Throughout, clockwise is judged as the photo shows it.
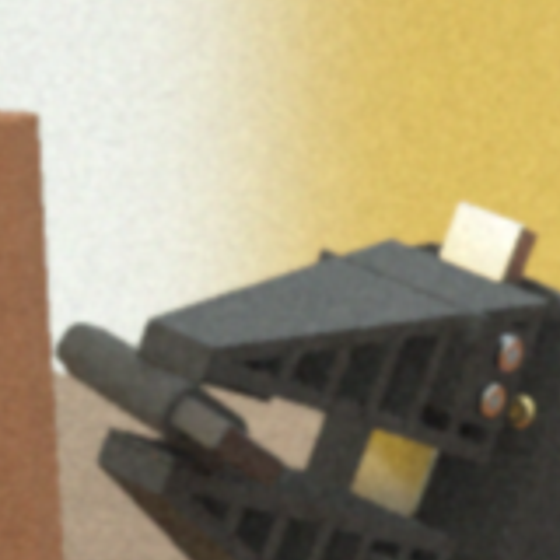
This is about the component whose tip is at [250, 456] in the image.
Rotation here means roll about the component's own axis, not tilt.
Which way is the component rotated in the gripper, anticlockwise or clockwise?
clockwise
